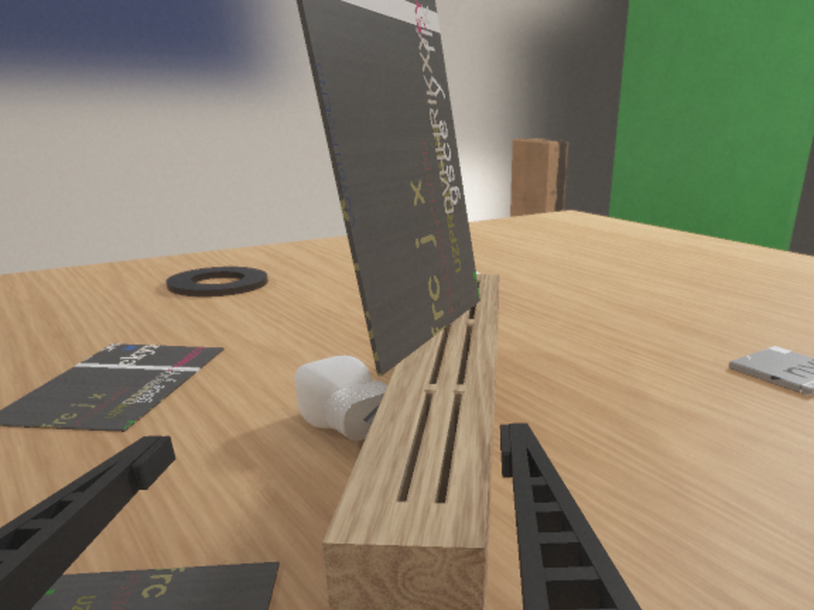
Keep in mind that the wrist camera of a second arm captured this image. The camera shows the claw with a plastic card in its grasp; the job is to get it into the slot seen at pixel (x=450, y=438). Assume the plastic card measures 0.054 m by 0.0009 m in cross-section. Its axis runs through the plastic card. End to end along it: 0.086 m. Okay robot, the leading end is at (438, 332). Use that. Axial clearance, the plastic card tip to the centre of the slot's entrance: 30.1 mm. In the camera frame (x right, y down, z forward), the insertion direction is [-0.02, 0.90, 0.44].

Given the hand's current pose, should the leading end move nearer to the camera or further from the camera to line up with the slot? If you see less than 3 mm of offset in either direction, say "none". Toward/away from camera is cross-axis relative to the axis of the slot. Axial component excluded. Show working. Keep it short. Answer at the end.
Leading end at (438, 332), slot at (450, 438)
Gap along the axis ≈ 30.1 mm
Pushed straight in, it lands at (440, 461)
Its miss has a component of 23.2 px nearer to the camera
Scale that way ≈ 2.07 px/mm
Offset = 23.2 / 2.07 = 11.2 mm
Answer: Further
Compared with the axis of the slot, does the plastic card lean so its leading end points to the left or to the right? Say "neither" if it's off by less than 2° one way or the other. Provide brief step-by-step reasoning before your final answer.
Leading end at (438, 332)
50 mm back along its center line: (389, 56)
If it were straight, that would be at (433, 51)
The difference has a component of 45.5 px to the left
At about 5.82 px/mm, that's 45.5 / 5.82 = 7.8 mm
Its top leans asin(7.8 / 50) = 9° that way, so its leading end points to the right
Answer: Right
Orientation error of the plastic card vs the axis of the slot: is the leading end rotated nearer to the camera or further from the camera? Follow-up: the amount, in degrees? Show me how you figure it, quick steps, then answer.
If it were straight, the plastic card would be seen about 71° from end-on
It's seen about 77° from end-on
Its top leans 77 - 71 = 6° further from the camera, so its leading end points nearer to the camera
Answer: Nearer, 6°
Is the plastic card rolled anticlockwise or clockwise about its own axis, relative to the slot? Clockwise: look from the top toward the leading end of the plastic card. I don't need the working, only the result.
Clockwise
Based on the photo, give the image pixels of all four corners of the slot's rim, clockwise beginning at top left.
(454, 392), (462, 392), (444, 500), (434, 500)
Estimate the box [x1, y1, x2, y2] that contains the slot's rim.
[434, 392, 462, 500]
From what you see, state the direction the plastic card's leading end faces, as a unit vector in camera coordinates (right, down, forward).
[0.15, 0.92, 0.37]
